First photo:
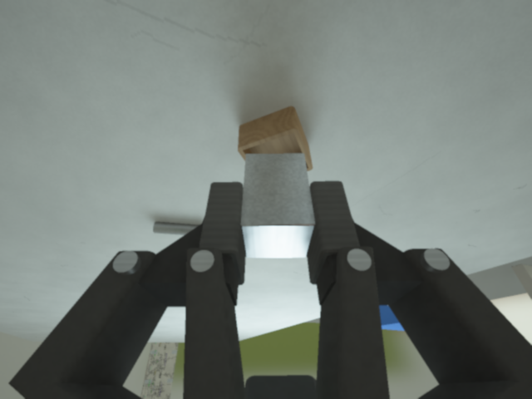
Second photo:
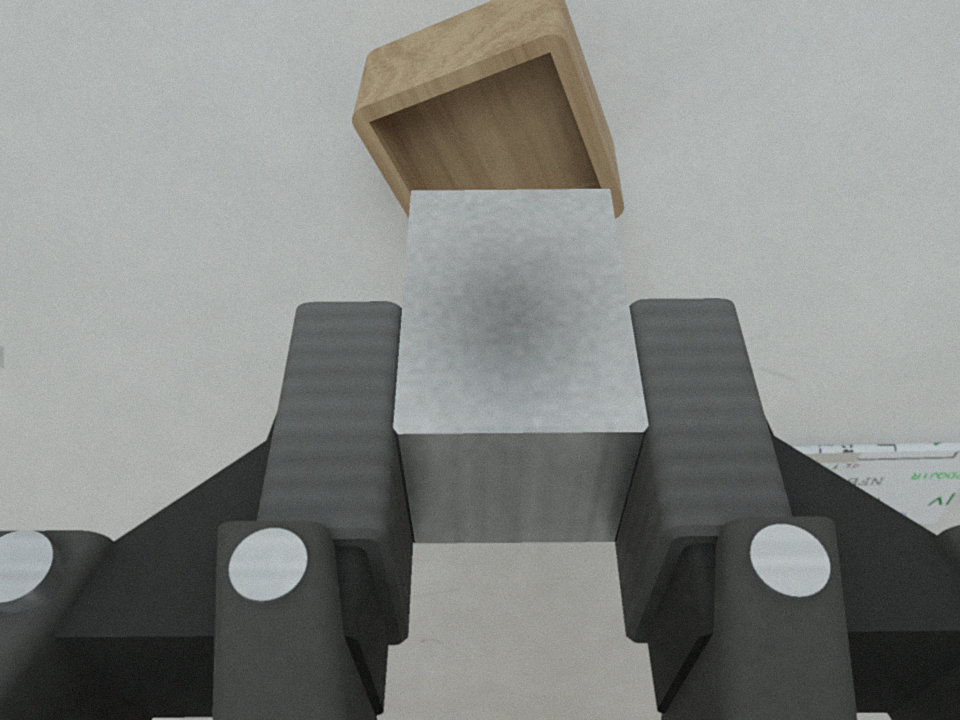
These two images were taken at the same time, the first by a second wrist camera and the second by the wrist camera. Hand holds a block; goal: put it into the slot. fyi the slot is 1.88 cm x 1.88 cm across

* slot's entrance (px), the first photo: [277, 159]
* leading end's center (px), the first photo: [274, 173]
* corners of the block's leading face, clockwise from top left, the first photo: [245, 153], [304, 152], [298, 190], [249, 191]
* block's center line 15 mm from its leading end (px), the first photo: [275, 210]
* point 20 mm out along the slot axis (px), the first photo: [280, 205]
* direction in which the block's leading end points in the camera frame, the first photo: [0.00, -0.78, 0.62]
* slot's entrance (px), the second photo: [493, 166]
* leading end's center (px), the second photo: [508, 259]
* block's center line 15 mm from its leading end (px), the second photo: [513, 381]
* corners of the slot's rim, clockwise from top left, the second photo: [368, 122], [550, 52], [608, 208], [448, 259]
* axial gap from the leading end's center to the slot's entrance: 10.0 mm
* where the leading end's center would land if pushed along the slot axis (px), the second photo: [508, 197]
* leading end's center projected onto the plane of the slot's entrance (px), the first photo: [273, 152]
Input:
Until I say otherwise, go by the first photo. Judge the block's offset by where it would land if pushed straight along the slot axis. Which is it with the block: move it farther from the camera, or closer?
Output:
Move it farther from the camera, 3.9 mm.
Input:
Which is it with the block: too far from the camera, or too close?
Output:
Too close to the camera, 3.9 mm.
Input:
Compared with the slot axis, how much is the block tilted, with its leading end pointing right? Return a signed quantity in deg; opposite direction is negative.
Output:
1
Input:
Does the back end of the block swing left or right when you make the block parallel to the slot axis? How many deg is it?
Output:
1° right
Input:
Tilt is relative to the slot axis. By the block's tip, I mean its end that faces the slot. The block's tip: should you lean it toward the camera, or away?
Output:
toward
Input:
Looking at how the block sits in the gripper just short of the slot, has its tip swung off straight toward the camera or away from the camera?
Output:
Its tip has swung 4° away from the camera.
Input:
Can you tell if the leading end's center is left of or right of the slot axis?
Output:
left
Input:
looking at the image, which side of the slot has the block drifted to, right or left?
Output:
left
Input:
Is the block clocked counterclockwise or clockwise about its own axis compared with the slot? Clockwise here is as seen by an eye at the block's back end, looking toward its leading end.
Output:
clockwise
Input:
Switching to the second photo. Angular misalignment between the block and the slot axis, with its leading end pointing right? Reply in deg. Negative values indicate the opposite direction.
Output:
-1
